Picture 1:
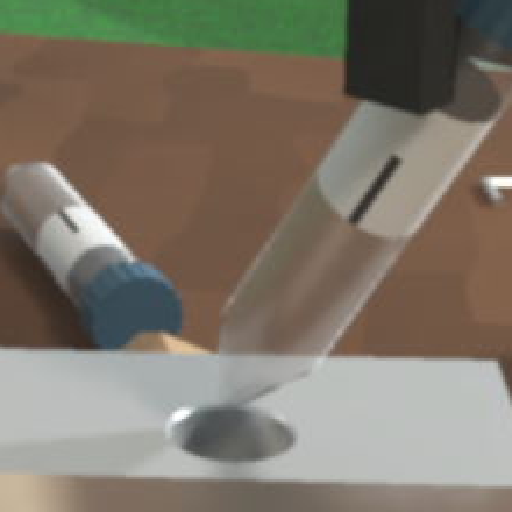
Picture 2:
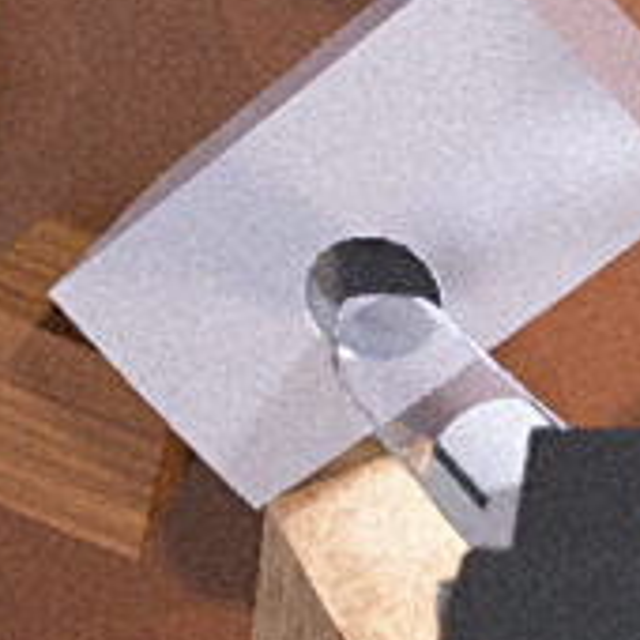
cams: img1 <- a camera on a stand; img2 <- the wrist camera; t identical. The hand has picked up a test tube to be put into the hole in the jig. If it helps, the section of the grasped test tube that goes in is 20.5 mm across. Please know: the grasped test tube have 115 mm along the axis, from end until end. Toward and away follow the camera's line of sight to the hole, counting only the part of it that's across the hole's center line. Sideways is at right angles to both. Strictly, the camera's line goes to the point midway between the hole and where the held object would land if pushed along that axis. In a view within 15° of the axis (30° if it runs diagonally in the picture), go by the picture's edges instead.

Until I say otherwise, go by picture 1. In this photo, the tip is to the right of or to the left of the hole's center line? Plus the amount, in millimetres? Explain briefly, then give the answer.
Tip at [228, 398], hole at [230, 432]
Gap along the axis ≈ 6.3 mm
Pushed straight in, it lands at [226, 427]
Its miss has a component of 4.3 px left
Scale that way ≈ 5.21 px/mm
Offset = 4.3 / 5.21 = 0.8 mm
Answer: left, 0.8 mm
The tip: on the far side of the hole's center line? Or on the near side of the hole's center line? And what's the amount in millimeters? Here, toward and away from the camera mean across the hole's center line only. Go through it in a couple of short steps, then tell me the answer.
Picture 1: tip at [228, 398], hole at [230, 432]
Picture 2: tip at [354, 310], hole at [372, 300]
Let g be the gap along the axis, d the offset away from picture 1's camera, and s the offset to the right in picture 1
s ≈ -0.8 mm
In picture 1 it looks 6.5 mm out along the axis: 0.89 g + 0.45 d = 6.5
In picture 2 it looks -2.0 mm across the axis (right is positive): -0.87 d + 0.5 s = -2.0
Solving: g = 6.4 mm, d = 1.8 mm
Answer: far side, 1.8 mm
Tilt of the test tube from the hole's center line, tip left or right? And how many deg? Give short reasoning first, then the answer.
Tip at [228, 398]
50 mm back along its center line: [350, 222]
If it were straight, that would be at [237, 155]
The difference has a component of 113.9 px right
At about 5.52 px/mm, that's 113.9 / 5.52 = 20.6 mm
Its rear end leans asin(20.6 / 50) = 24° that way, so its tip points left
Answer: left, 24°
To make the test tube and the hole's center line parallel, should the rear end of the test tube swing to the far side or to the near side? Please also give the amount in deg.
far side, 18°
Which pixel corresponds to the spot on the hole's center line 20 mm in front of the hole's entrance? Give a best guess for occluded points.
[234, 337]
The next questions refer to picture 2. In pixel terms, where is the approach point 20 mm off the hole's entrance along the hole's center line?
[349, 352]
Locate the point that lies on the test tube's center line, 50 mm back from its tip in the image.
[476, 442]
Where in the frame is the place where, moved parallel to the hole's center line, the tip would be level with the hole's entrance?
[361, 295]
